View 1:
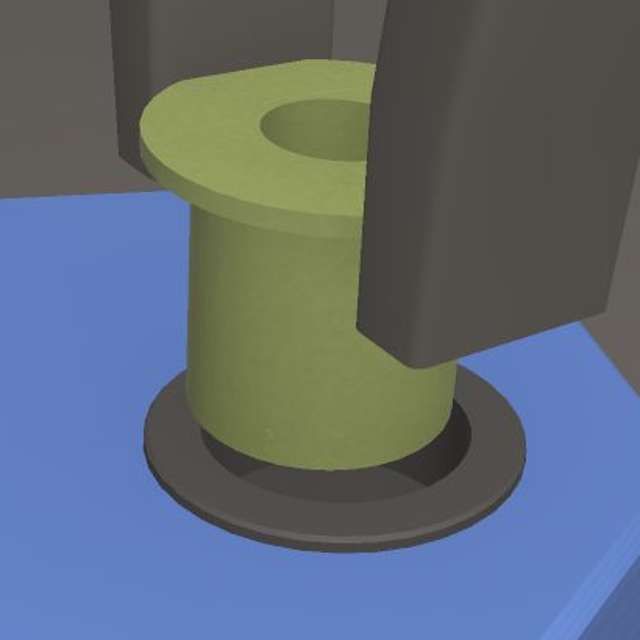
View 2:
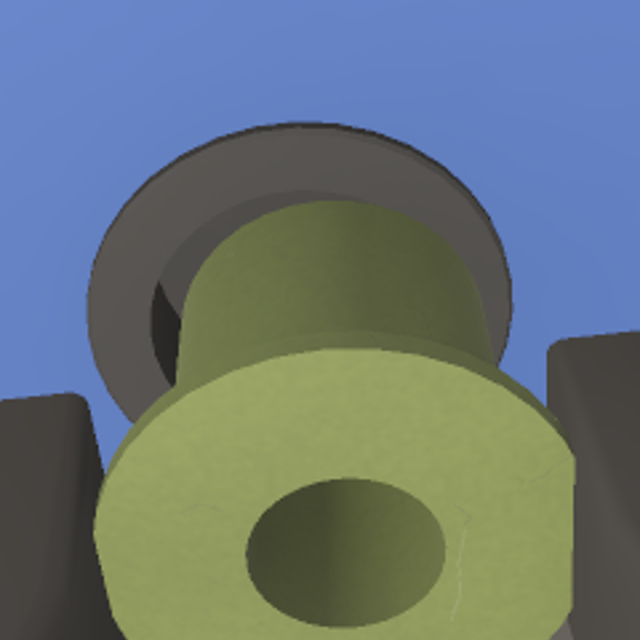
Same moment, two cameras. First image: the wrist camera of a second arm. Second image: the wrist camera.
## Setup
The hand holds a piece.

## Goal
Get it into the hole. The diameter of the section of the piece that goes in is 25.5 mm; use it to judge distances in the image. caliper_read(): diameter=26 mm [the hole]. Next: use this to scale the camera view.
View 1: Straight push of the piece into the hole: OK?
Not yet. Tilt the piece's back end 2° away from the camera, pivoting on its leading end. Shift the piece 2 mm right and 2 mm toward the camera. Then guide it straight in.
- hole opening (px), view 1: (336, 424)
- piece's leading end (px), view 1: (319, 391)
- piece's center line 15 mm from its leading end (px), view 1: (329, 253)
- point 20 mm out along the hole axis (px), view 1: (346, 234)
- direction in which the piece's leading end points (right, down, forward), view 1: [-0.08, 0.89, 0.46]
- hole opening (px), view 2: (303, 325)
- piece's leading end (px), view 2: (333, 335)
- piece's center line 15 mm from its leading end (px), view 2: (340, 445)
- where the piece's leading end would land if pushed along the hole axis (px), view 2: (331, 319)
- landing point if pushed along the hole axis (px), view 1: (318, 413)
